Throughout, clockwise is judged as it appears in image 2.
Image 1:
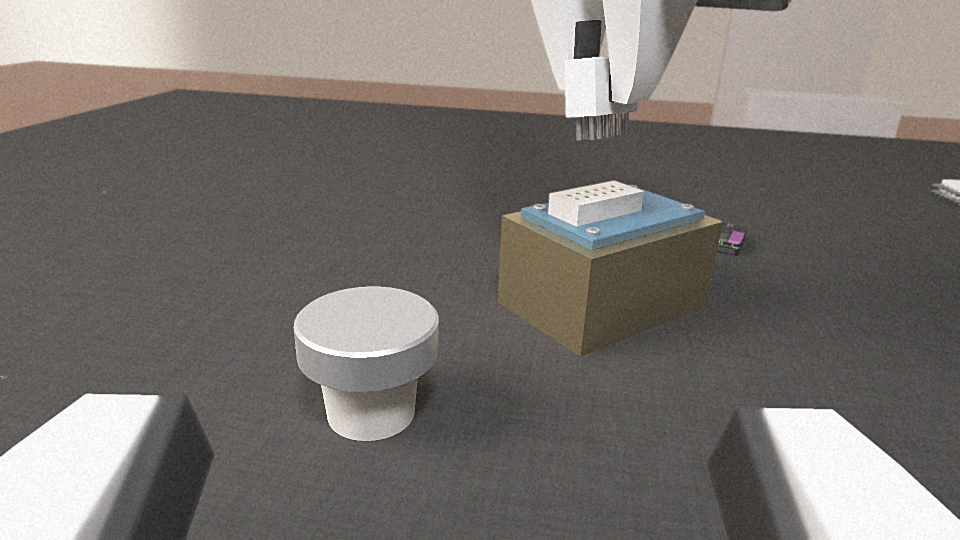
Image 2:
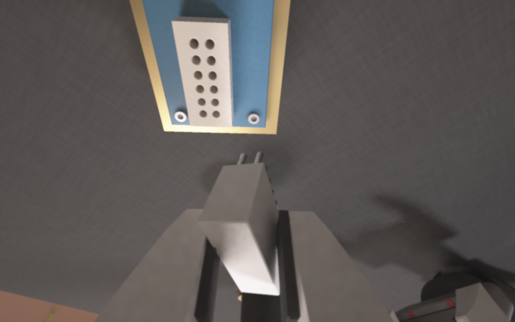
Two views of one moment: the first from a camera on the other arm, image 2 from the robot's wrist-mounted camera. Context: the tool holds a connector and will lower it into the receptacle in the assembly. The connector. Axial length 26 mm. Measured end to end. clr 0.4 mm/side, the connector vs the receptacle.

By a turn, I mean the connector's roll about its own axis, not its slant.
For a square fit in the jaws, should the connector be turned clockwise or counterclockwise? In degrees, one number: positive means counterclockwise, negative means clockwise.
-17

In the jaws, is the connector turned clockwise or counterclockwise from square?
Counterclockwise
